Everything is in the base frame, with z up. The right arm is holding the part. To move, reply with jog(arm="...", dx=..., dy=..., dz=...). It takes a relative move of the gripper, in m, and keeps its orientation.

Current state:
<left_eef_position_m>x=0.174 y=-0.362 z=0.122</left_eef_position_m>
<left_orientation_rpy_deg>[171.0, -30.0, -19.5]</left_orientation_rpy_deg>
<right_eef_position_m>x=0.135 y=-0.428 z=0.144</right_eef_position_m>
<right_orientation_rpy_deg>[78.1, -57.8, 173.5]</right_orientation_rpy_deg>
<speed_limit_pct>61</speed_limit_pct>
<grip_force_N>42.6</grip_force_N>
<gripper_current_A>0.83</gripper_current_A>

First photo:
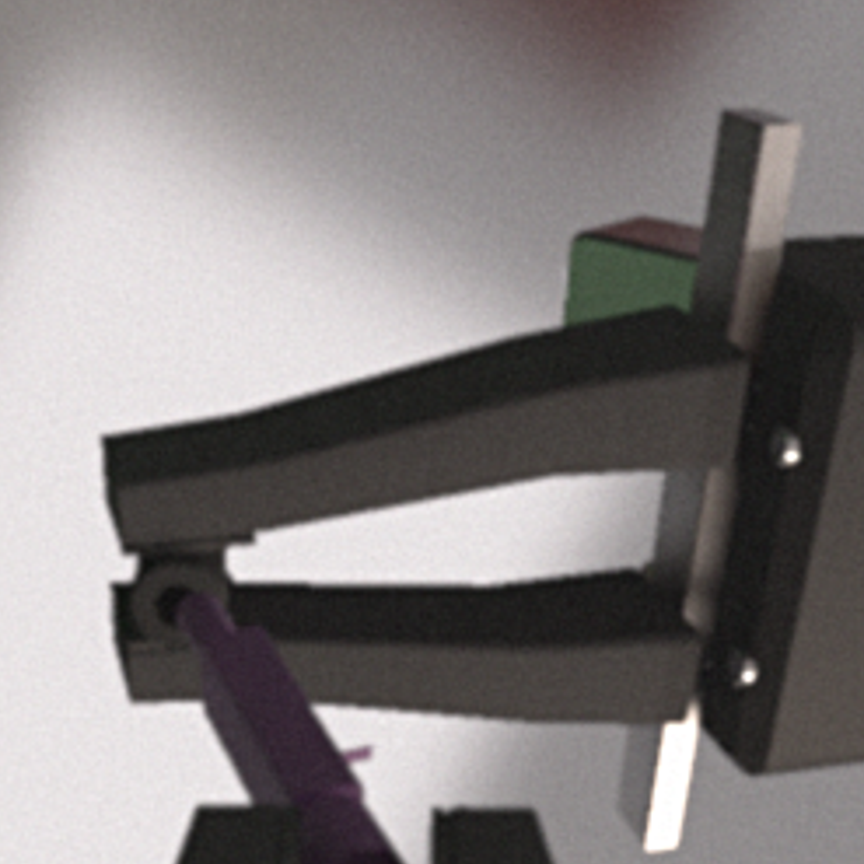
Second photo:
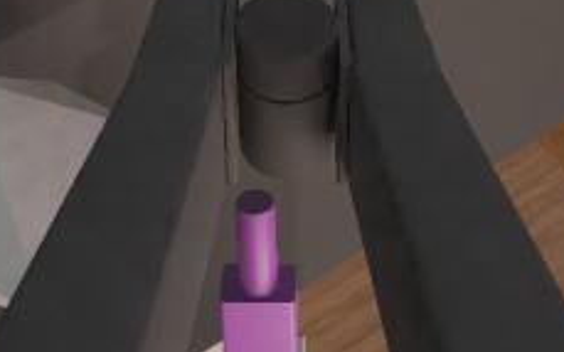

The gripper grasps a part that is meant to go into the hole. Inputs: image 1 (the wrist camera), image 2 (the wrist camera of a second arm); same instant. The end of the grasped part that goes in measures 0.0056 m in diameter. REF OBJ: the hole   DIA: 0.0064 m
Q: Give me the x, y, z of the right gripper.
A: x=0.135 y=-0.428 z=0.144
